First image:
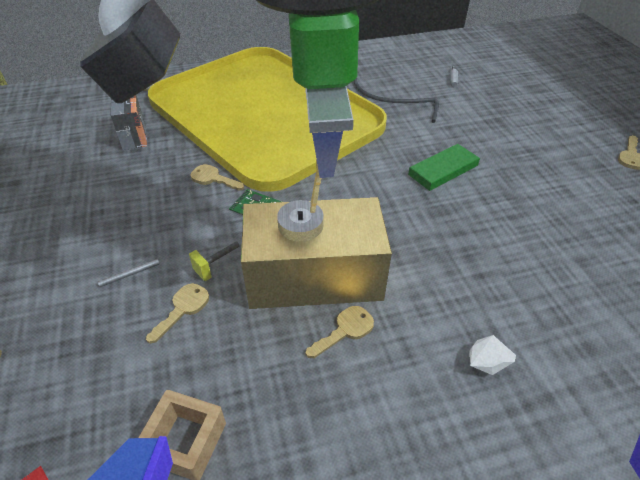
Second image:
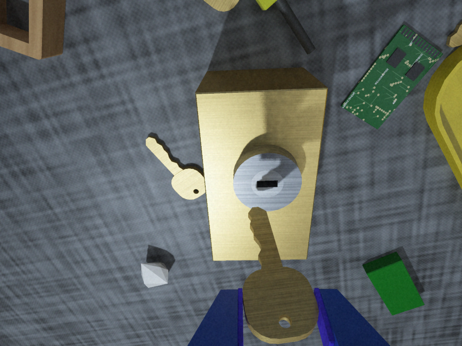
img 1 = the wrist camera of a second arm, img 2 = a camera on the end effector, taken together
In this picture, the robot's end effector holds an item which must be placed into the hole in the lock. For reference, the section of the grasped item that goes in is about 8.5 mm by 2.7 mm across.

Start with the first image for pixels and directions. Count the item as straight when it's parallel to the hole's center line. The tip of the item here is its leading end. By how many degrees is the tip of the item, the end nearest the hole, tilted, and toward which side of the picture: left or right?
9° to the left

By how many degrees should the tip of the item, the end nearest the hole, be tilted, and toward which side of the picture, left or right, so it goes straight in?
9° to the right

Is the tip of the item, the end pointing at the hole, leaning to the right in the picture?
No

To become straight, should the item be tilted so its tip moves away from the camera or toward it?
It should be tilted so its tip moves away from the camera.

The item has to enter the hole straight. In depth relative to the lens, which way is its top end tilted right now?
Away from the lens

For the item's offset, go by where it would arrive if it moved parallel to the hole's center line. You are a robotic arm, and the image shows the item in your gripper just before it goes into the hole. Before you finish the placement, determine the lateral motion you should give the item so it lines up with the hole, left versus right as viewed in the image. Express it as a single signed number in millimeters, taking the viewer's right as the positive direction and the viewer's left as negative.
-8 mm

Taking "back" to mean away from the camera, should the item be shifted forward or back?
back

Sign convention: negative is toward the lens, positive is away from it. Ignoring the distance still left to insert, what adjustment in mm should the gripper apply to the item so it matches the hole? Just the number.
6
